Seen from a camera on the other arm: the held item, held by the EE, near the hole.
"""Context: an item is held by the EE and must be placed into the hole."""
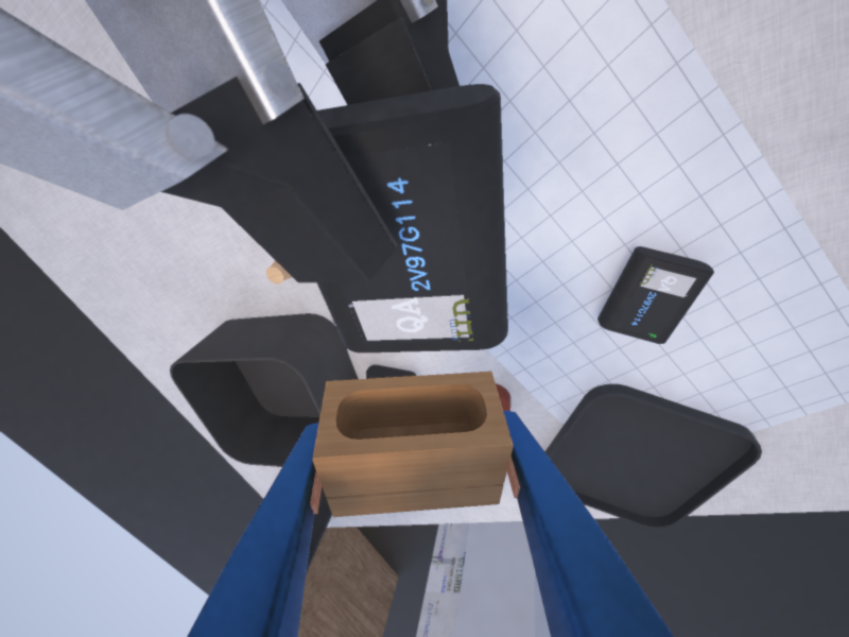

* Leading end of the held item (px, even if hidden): (424, 330)
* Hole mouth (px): (411, 409)
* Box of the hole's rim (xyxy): [336, 384, 485, 439]
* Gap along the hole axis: 32 mm
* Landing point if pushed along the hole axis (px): (425, 397)
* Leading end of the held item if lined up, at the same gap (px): (408, 342)
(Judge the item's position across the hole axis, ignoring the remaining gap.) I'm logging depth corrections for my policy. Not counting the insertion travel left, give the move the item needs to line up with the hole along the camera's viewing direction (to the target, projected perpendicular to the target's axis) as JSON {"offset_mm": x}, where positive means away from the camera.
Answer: {"offset_mm": -5}
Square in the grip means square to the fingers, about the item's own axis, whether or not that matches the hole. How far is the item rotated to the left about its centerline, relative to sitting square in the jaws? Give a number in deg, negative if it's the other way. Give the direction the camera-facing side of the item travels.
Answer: -23
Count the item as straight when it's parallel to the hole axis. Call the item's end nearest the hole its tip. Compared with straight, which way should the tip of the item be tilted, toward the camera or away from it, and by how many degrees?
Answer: Toward the camera, 3°
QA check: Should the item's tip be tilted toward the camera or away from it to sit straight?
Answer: The tip should be tilted 3° toward the camera.
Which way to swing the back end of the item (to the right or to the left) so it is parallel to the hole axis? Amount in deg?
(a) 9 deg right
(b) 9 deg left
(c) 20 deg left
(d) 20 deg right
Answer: a
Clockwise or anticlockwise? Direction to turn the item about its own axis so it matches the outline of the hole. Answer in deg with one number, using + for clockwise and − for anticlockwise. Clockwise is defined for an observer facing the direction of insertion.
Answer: -11
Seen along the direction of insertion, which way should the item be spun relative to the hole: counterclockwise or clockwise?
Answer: It should be spun counterclockwise.
